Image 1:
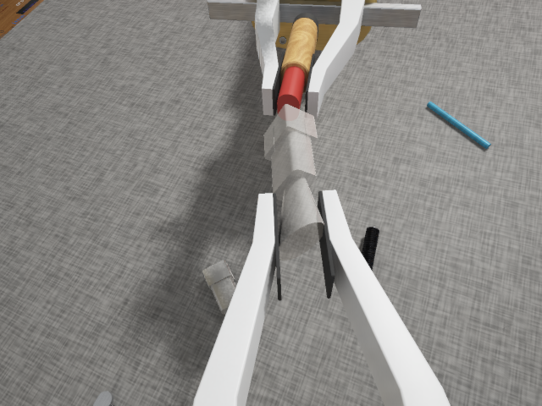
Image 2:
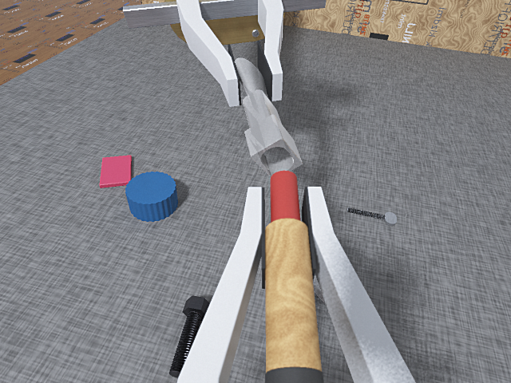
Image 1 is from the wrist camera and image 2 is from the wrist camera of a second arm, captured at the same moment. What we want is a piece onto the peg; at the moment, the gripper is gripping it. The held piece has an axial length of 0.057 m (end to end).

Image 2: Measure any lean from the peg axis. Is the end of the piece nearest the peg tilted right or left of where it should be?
right

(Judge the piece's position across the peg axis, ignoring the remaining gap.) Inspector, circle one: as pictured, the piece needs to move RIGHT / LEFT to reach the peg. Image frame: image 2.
Right
